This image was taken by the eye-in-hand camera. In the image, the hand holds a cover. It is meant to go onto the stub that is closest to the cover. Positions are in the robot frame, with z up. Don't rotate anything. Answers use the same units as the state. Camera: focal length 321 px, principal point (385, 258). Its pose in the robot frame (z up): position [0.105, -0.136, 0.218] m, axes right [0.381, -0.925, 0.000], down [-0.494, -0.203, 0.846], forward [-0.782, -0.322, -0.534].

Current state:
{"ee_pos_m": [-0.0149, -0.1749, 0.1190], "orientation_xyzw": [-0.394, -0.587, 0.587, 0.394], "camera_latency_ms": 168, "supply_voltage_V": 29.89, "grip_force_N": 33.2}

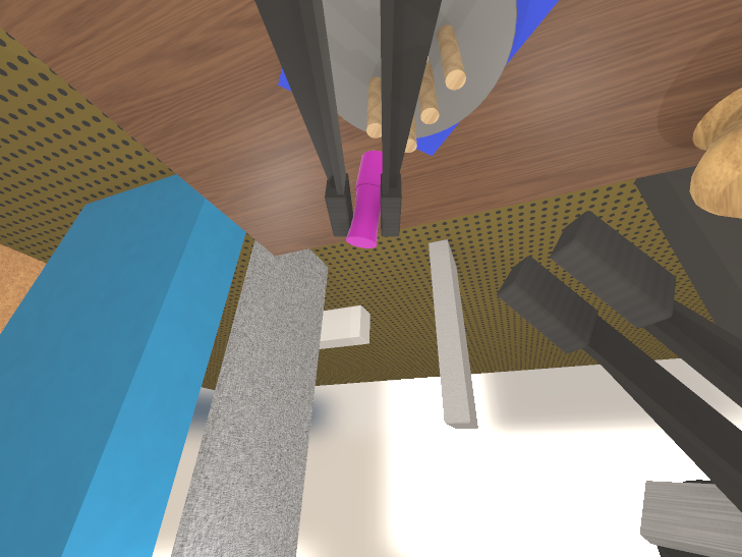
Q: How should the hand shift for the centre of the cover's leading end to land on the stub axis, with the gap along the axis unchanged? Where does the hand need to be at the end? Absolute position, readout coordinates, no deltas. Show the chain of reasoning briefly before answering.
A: Now at [-0.0149, -0.1749, 0.1190]
Move by [-0.0033, 0.0006, 0.0000]
x: -0.0149 - 0.0033 = -0.0182
y: -0.1749 + 0.0006 = -0.1743
z: 0.1190 + 0.0000 = 0.1190
So: [-0.0182, -0.1743, 0.1190]

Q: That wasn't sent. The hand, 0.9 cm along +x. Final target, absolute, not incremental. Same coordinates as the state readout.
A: [-0.0059, -0.1749, 0.1190]
